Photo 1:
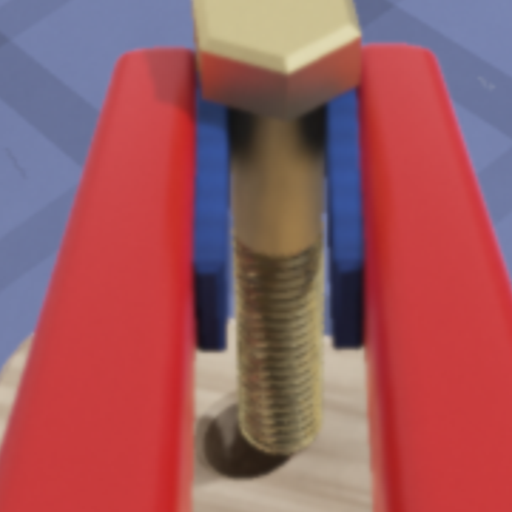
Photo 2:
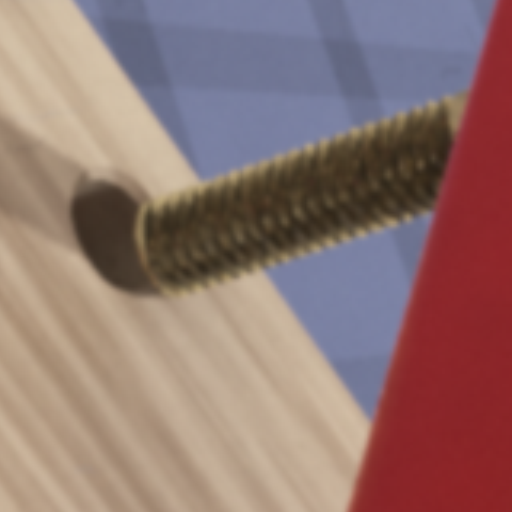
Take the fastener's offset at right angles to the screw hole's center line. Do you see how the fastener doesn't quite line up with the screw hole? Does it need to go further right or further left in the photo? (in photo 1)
It needs to go further left.

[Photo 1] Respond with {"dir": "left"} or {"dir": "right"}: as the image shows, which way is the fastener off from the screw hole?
{"dir": "right"}

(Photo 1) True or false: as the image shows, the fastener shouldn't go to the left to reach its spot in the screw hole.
False

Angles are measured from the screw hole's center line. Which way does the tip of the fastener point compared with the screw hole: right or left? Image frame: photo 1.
Left
